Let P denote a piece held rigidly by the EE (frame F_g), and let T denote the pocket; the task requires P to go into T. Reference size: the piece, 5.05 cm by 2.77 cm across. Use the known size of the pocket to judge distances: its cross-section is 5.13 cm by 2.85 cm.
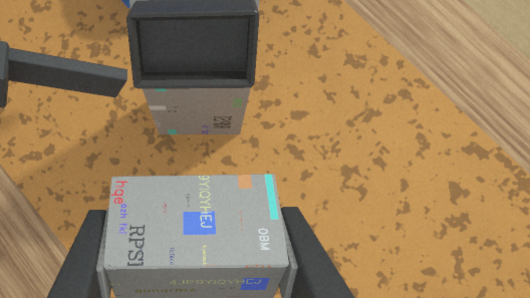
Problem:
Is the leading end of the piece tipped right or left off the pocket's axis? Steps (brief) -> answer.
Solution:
Leading end at (192, 198)
30 mm back along its center line: (195, 282)
If it were straight, that would be at (188, 264)
The difference has a component of 8.4 px right
At about 3.44 px/mm, that's 8.4 / 3.44 = 2.4 mm
Its back end leans asin(2.4 / 30) = 5° that way, so its leading end points left
So: left
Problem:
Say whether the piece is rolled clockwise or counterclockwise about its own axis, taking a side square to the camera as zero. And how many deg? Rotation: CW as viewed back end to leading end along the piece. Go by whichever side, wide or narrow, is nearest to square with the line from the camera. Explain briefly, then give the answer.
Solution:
Across its leading end, its midline runs from (119, 199) to (266, 197)
Square to the camera, that would run from (119, 200) to (266, 196)
So it's rolled about 1° clockwise
So: 1 degree clockwise
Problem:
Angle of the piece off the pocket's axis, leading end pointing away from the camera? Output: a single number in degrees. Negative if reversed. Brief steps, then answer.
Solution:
If it were straight, the piece would be seen about 39° from end-on
It's seen about 57° from end-on
Its back end leans 57 - 39 = 18° away from the camera, so its leading end points toward the camera
So: -18
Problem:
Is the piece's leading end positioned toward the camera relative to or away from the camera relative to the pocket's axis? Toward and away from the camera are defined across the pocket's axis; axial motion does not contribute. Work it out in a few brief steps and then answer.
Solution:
Leading end at (192, 198), pocket at (192, 52)
Gap along the axis ≈ 85.2 mm
Pushed straight in, it lands at (199, 89)
Its miss has a component of 36.2 px away from the camera
Scale that way ≈ 2.01 px/mm
Offset = 36.2 / 2.01 = 18.0 mm
So: away
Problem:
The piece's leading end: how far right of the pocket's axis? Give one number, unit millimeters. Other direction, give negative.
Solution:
4.4
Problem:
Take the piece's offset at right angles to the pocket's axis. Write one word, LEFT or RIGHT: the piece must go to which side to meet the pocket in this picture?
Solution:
LEFT
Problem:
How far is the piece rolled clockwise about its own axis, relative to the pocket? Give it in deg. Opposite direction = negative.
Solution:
2
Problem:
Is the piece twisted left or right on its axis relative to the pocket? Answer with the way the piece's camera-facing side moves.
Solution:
right
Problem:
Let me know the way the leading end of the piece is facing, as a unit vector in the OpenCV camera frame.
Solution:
[0.00, -0.83, 0.56]
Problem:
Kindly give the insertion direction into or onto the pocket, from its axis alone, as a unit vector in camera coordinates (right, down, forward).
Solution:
[0.07, -0.61, 0.79]
